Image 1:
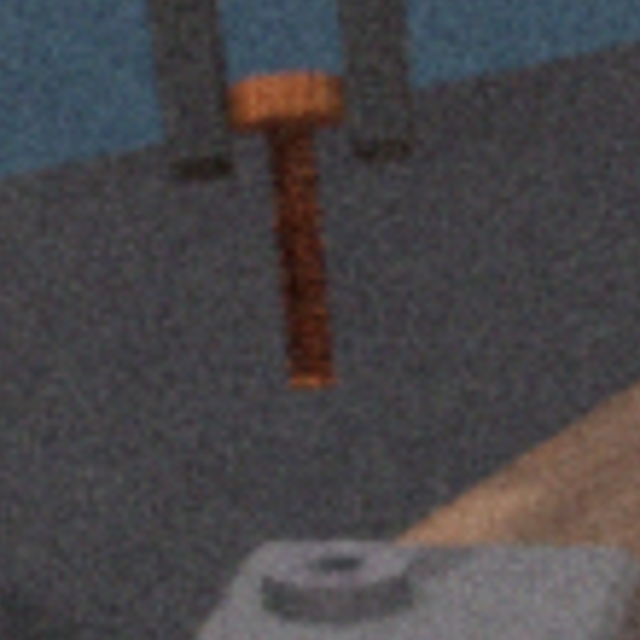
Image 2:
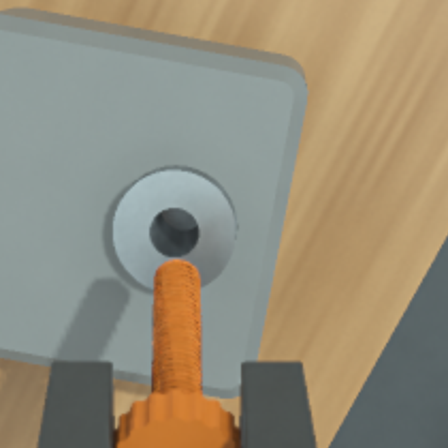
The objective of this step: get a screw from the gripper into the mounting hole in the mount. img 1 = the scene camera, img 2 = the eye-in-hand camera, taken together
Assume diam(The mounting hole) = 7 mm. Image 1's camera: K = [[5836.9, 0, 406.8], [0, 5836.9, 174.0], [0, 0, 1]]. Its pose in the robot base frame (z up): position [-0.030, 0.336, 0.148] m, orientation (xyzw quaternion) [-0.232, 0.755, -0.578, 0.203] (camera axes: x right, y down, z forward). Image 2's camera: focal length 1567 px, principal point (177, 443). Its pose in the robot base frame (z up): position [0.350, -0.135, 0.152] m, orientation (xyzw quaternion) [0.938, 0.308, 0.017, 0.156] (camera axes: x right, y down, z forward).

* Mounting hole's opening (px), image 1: (335, 564)
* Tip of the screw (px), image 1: (313, 386)
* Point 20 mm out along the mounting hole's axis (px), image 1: (327, 398)
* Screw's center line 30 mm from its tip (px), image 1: (289, 130)
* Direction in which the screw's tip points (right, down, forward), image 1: [0.09, 0.98, -0.16]
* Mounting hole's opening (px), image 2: (174, 232)
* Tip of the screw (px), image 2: (176, 277)
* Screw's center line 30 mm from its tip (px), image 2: (176, 434)
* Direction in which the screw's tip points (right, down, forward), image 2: [0.00, -0.66, 0.75]
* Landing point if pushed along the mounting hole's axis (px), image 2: (186, 246)
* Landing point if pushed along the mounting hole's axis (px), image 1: (320, 559)

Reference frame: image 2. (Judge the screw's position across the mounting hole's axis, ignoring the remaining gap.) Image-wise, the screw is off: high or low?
Low

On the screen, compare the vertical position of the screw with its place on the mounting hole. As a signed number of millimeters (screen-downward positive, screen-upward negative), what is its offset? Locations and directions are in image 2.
+1.9 mm

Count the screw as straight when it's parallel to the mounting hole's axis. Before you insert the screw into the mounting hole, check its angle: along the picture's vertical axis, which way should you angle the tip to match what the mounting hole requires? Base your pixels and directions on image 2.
Down

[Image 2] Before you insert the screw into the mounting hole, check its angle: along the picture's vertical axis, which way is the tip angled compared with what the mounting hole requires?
Up

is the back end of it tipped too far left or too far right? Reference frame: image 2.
right

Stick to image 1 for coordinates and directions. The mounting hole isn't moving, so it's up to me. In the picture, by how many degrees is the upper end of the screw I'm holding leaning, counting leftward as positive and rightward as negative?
2.6°
